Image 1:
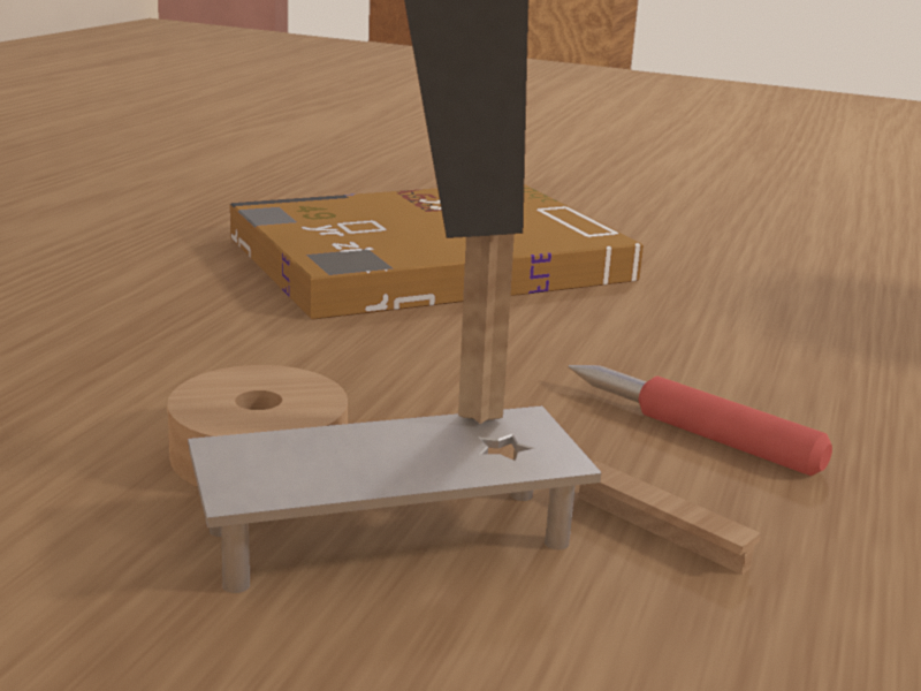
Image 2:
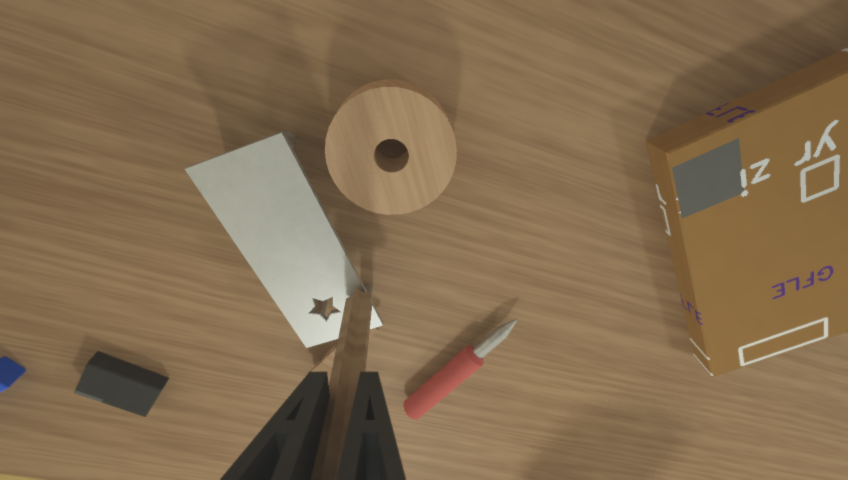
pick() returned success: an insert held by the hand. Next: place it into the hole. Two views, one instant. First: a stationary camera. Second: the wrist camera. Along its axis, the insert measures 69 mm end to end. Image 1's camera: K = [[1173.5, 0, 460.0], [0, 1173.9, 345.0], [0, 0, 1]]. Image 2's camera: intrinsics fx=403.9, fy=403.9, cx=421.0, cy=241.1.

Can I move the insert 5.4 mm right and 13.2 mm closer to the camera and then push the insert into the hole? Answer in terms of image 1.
No. Twist the insert 19° counterclockwise, as seen from its rear end. Then make that move, and guide it straight in.
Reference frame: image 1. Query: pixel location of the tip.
[480, 416]
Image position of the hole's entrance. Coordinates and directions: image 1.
[504, 446]
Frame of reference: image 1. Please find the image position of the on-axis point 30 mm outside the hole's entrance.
[514, 308]
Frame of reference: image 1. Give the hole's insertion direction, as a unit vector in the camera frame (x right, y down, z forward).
[-0.05, 0.93, 0.38]
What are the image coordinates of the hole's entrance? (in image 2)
[324, 308]
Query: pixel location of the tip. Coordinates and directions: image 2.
[360, 297]
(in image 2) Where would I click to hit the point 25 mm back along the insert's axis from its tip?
[352, 348]
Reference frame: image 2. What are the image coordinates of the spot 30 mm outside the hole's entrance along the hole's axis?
[307, 374]
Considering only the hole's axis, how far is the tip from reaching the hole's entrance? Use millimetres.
0.2 mm
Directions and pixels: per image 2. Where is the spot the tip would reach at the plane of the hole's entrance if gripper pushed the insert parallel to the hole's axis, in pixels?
[360, 296]
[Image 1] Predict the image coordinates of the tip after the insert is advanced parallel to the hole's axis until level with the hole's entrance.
[480, 416]
